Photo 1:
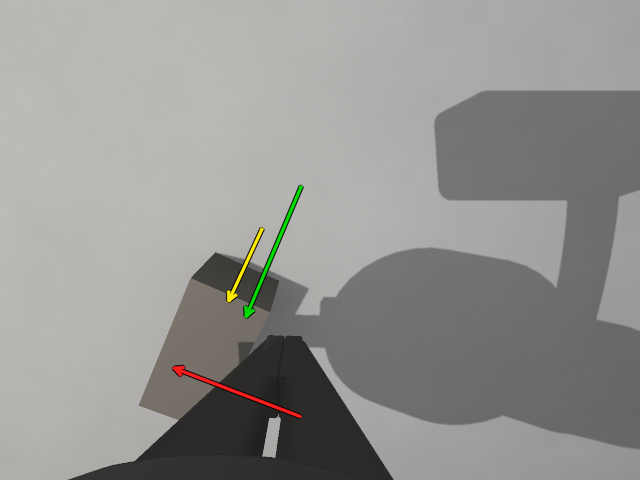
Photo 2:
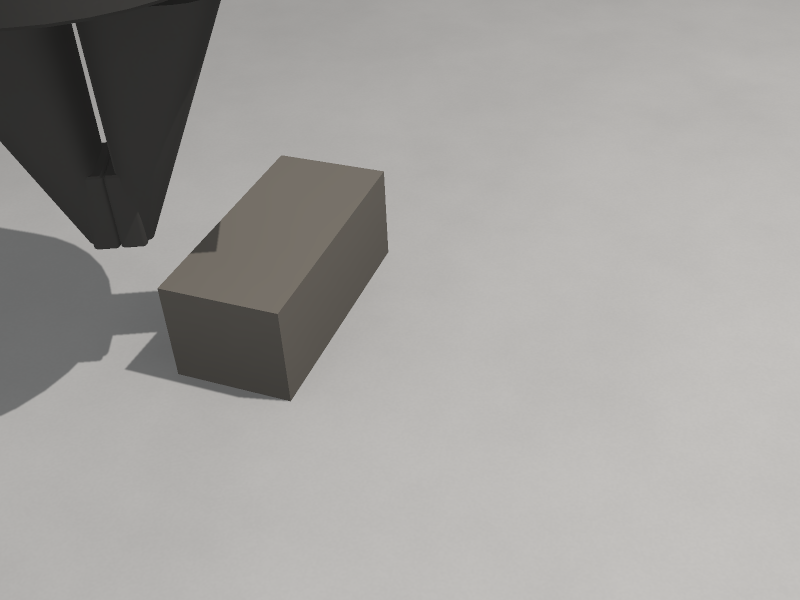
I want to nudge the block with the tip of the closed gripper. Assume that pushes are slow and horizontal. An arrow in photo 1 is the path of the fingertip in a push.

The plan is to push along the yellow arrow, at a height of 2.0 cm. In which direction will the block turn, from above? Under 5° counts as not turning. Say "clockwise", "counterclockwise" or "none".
none

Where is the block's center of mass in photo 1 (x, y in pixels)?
(212, 340)
